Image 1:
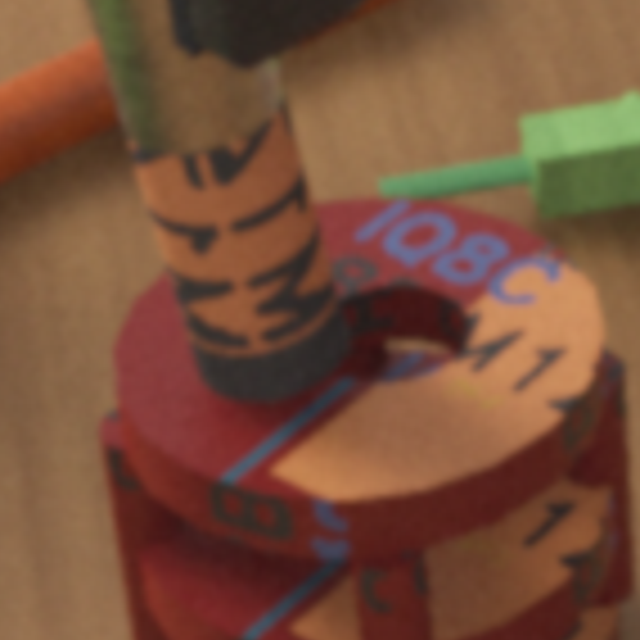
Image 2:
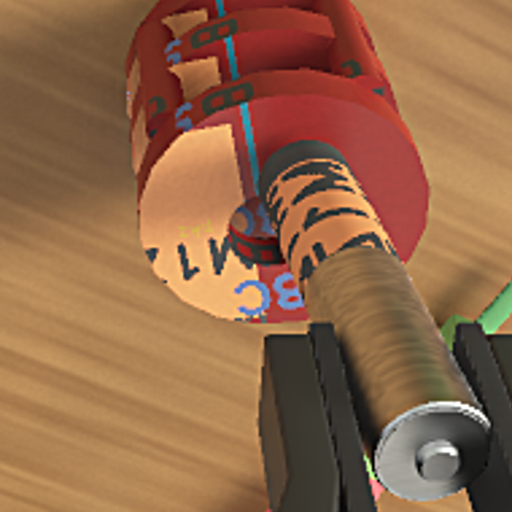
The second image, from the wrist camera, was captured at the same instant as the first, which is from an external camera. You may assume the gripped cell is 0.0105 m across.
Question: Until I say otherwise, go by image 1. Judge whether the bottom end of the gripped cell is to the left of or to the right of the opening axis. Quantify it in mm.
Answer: 8.0 mm left
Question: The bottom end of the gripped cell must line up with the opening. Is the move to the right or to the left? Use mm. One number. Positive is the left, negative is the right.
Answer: -8.0
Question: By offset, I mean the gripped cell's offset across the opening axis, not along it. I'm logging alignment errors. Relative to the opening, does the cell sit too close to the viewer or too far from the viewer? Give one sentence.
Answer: It sits too close to the viewer.
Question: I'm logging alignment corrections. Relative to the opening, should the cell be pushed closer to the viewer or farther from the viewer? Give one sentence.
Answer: It should be pushed farther from the viewer.
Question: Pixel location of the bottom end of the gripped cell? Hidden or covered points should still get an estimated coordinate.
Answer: (275, 356)
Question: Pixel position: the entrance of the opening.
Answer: (391, 333)
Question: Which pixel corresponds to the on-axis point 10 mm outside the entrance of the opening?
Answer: (380, 217)
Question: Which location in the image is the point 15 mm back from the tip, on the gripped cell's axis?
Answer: (225, 182)
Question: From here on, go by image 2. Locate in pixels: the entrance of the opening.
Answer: (274, 229)
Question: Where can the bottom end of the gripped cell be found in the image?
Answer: (302, 178)
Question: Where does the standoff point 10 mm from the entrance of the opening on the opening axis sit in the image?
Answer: (288, 287)
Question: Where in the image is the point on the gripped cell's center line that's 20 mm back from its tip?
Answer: (352, 283)
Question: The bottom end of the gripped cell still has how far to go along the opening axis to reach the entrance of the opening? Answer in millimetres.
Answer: 1.1 mm
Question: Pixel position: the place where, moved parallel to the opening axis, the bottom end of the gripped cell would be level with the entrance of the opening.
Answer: (301, 173)
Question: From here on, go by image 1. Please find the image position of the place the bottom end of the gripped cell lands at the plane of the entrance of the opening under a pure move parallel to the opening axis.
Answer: (276, 368)
